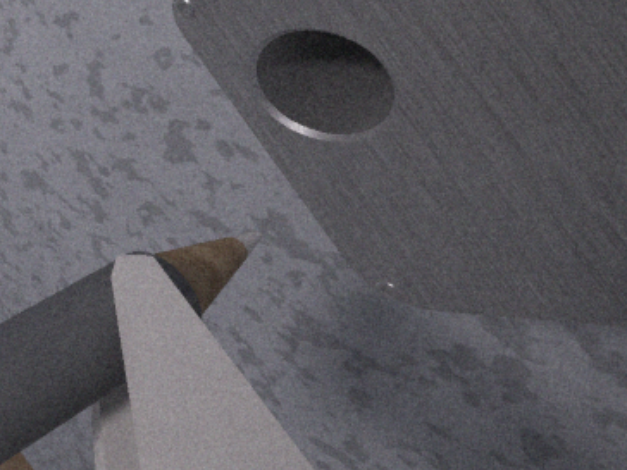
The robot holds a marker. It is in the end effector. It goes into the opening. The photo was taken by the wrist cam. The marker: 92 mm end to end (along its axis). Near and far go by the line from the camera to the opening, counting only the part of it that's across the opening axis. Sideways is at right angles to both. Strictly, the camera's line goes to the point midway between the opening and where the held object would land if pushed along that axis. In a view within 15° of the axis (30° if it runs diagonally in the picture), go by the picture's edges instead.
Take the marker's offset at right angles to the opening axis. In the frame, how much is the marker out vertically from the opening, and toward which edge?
11.3 mm, toward the bottom edge

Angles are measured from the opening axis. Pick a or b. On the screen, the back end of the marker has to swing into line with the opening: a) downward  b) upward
a

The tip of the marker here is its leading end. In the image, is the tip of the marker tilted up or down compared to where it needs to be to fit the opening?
down

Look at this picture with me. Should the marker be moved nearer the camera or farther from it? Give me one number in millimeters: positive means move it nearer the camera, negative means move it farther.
+16.4 mm

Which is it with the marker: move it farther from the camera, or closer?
Move it closer to the camera, 16.4 mm.

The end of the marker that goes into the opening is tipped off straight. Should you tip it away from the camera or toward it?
toward

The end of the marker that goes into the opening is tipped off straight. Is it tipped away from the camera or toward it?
away

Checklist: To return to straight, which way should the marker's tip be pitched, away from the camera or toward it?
The tip should be pitched 12° toward the camera.
